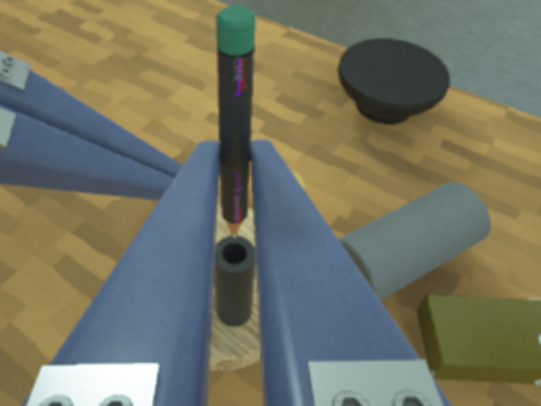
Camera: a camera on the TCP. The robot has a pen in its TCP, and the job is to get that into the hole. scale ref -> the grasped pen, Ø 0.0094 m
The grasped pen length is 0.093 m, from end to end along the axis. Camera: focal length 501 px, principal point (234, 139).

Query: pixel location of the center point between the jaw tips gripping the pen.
(234, 147)
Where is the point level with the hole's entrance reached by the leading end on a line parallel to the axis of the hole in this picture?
(234, 263)
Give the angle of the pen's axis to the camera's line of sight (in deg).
33.4°
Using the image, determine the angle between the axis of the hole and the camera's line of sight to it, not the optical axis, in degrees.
31.6°
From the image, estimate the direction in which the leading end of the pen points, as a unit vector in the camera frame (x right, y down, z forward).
[0.00, 0.70, 0.71]
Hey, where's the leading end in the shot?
(234, 236)
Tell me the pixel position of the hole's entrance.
(234, 253)
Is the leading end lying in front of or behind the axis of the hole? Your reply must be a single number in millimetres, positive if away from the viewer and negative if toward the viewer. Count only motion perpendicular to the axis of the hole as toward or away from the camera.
-4.4
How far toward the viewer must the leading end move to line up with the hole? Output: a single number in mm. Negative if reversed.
-4.4
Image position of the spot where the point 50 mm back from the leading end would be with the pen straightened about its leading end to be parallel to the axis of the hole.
(234, 141)
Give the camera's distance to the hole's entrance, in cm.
20.4 cm
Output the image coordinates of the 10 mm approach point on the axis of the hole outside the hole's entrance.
(234, 239)
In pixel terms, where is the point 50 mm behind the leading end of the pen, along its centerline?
(234, 141)
